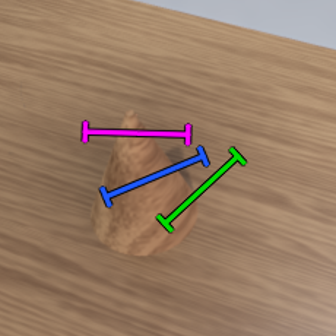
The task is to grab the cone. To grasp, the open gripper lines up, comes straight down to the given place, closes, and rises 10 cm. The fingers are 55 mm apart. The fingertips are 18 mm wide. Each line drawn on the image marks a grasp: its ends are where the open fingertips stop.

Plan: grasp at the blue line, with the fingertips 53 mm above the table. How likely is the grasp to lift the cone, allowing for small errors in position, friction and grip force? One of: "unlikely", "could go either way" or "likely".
unlikely
